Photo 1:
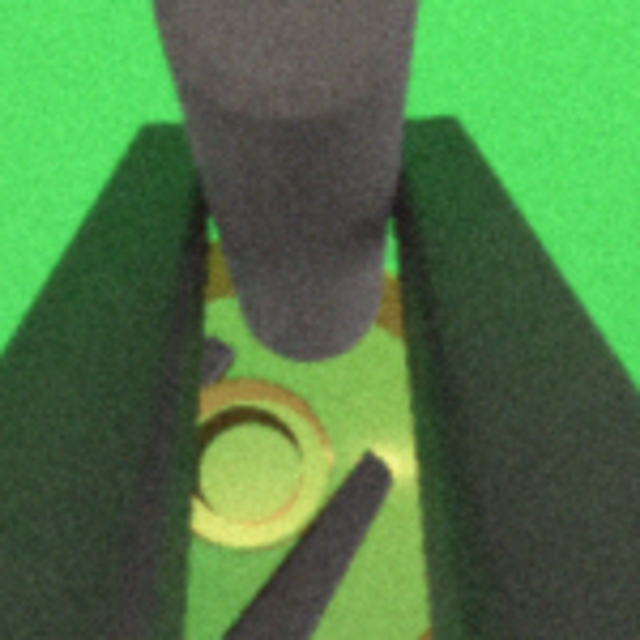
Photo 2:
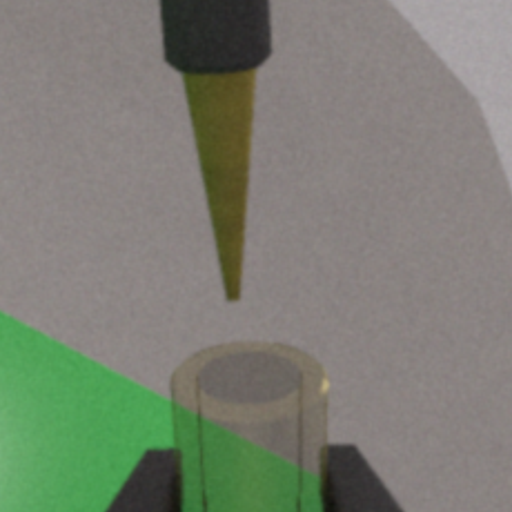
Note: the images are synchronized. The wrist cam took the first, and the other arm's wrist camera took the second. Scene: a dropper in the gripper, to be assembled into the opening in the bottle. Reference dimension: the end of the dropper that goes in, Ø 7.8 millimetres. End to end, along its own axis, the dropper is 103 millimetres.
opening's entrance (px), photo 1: (243, 463)
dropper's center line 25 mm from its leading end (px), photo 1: (309, 297)
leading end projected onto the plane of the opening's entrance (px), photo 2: (234, 321)
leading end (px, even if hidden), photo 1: (312, 341)
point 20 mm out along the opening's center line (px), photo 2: (244, 189)
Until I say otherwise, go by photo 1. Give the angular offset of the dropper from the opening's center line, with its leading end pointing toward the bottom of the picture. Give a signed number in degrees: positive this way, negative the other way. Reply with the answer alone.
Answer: 2
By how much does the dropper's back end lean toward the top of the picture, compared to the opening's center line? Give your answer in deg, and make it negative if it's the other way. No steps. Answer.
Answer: 2
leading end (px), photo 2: (233, 299)
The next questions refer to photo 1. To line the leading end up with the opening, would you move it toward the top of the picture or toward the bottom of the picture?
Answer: down
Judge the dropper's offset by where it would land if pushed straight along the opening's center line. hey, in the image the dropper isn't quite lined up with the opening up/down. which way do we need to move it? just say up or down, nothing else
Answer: down
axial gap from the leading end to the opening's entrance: 3 mm
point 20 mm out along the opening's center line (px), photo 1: (235, 450)
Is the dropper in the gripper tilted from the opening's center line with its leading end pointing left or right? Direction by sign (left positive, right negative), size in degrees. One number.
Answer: -1
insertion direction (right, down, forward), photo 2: [0.03, 0.88, 0.47]
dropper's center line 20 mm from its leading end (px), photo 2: (222, 123)
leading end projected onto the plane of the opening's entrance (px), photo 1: (312, 345)
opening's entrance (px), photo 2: (249, 376)
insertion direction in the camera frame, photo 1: [0.06, 0.31, 0.95]
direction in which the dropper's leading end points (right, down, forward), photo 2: [0.06, 0.89, 0.46]
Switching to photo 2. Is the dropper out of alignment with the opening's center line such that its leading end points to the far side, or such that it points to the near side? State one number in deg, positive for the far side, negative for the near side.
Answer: -1
